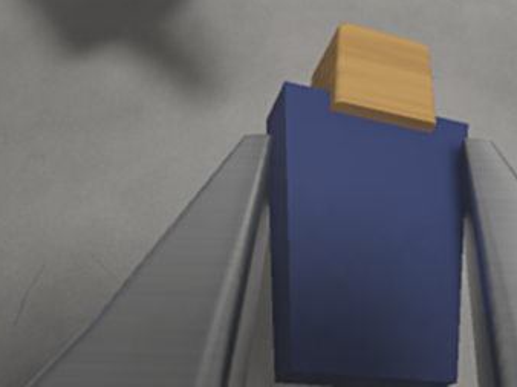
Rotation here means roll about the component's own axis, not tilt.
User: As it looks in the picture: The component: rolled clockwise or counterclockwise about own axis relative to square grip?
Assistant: Clockwise
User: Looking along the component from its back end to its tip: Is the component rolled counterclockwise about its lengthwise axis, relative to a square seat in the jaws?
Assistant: No
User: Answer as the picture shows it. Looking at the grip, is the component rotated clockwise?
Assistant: Yes
